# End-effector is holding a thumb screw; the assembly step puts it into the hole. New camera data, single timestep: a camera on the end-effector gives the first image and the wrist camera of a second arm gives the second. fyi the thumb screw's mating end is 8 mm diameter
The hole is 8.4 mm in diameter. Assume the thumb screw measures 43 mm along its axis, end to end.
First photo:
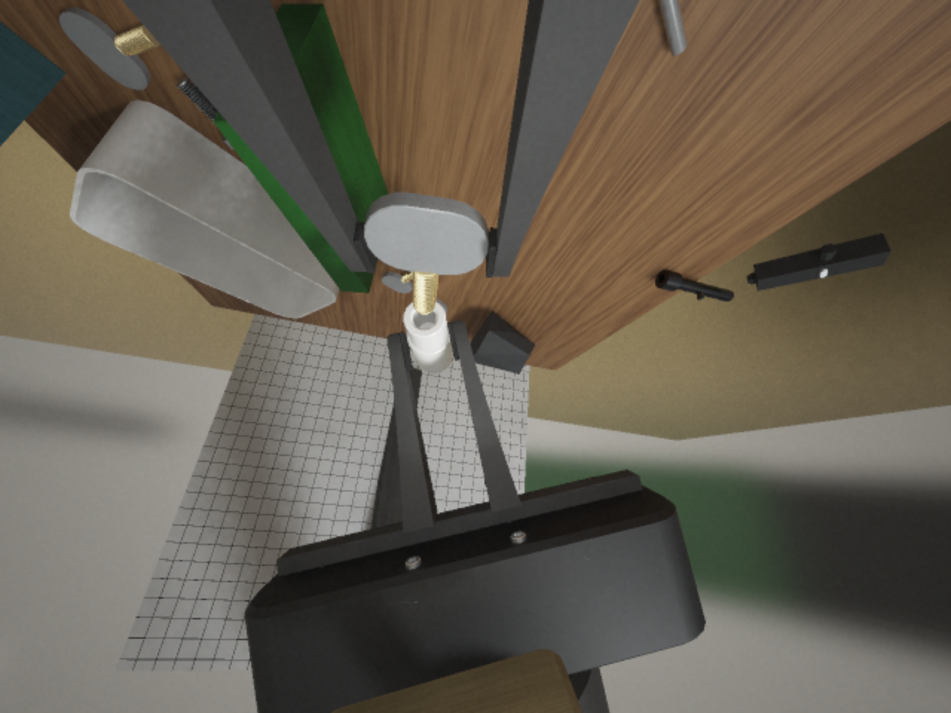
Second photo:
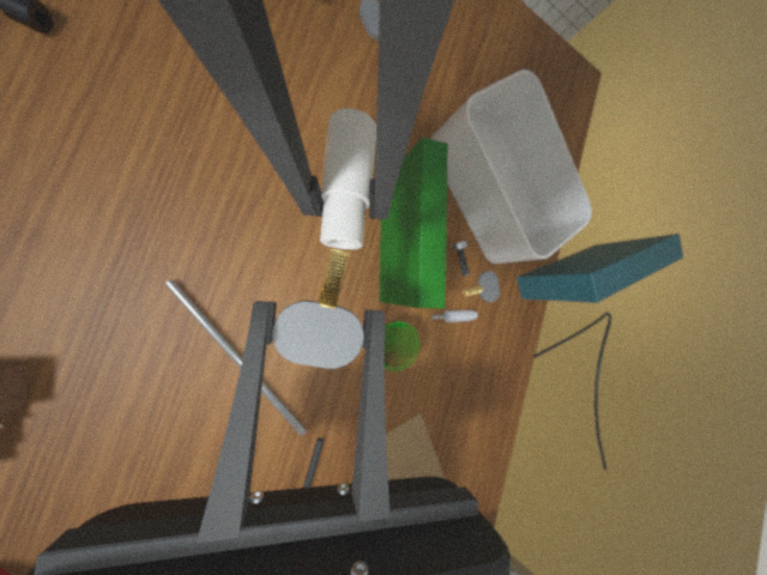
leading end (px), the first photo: (424, 305)
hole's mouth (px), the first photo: (424, 317)
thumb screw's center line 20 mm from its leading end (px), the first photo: (426, 267)
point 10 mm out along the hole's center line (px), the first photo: (421, 304)
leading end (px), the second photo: (340, 251)
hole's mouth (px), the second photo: (341, 244)
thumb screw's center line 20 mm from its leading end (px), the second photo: (327, 303)
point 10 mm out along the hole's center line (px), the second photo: (339, 271)
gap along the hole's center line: 1.9 mm
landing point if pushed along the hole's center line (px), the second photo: (340, 246)
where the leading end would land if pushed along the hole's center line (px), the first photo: (424, 307)
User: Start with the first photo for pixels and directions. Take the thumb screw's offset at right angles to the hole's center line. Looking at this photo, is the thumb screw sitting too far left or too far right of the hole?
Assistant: It's sitting too far right.
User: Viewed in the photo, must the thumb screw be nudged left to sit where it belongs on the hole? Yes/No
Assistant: Yes
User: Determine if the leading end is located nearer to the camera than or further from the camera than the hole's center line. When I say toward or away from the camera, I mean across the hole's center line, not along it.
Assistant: further
